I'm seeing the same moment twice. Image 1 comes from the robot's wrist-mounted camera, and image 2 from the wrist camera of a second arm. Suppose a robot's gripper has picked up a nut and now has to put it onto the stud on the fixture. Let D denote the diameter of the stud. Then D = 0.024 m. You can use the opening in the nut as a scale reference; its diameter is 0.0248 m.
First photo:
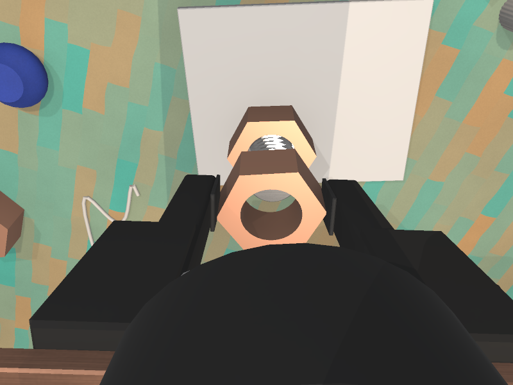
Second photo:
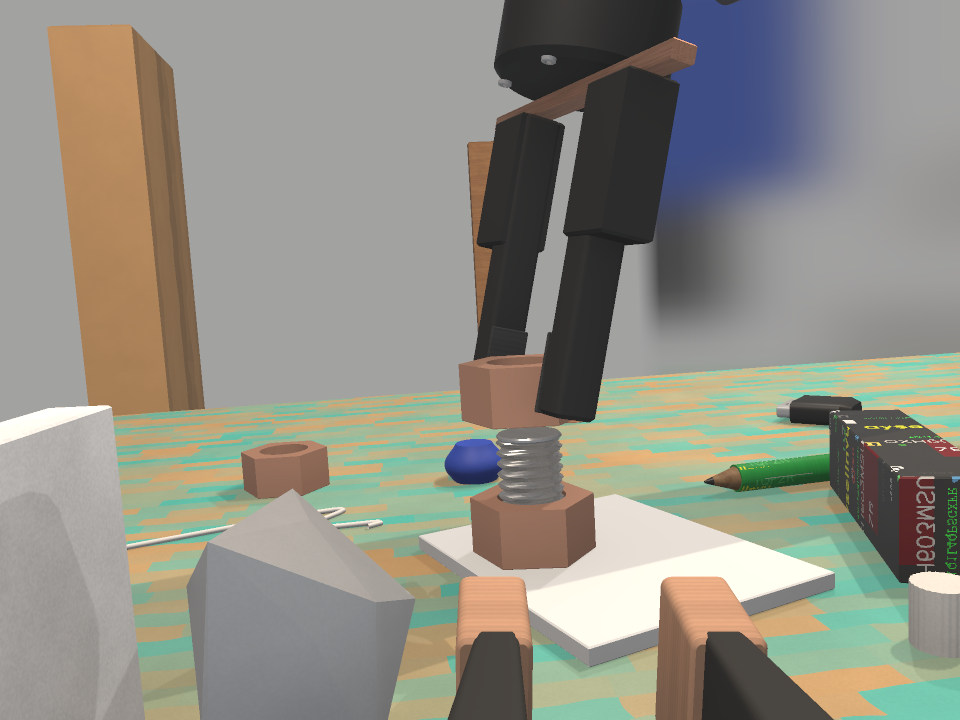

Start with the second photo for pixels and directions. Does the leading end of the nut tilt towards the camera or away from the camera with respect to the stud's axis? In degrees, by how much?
0.0 degrees
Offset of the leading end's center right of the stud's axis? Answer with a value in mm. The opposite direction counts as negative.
-1.3
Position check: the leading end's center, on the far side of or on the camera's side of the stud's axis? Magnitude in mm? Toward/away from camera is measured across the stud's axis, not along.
0.7 mm to the far side
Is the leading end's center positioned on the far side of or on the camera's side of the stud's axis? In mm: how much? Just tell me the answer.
0.7 mm to the far side
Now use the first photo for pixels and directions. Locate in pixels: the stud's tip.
(272, 181)
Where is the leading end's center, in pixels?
(270, 188)
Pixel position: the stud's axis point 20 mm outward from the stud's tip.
(273, 206)
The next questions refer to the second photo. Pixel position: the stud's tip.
(528, 432)
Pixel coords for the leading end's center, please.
(524, 417)
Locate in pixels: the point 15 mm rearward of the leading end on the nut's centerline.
(521, 375)
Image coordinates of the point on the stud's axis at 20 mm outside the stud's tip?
(525, 376)
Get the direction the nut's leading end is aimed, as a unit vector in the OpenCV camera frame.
[0.06, 0.99, 0.11]
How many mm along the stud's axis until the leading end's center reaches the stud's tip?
5.3 mm
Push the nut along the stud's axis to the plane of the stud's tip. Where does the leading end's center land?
(524, 432)
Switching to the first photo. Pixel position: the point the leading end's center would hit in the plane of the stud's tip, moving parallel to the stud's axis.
(270, 182)
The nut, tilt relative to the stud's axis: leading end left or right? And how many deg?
0.0 degrees
